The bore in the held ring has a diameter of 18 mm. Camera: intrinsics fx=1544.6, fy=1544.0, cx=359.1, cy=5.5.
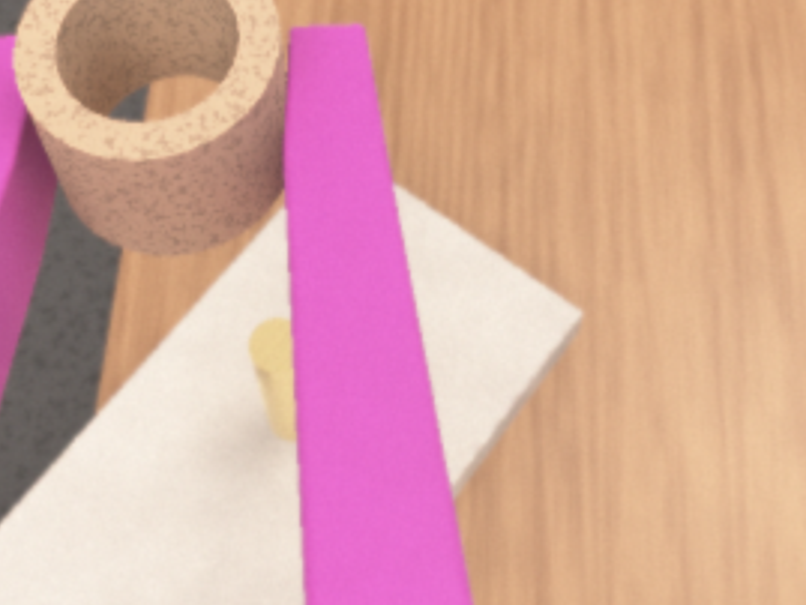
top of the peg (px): (277, 344)
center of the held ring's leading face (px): (177, 147)
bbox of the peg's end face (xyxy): [248, 317, 305, 372]
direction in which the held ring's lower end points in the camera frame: [0.04, 0.55, 0.83]
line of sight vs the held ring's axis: 30°
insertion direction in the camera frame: [0.04, 0.55, 0.83]
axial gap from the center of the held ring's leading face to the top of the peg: 62.0 mm
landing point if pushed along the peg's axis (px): (238, 355)
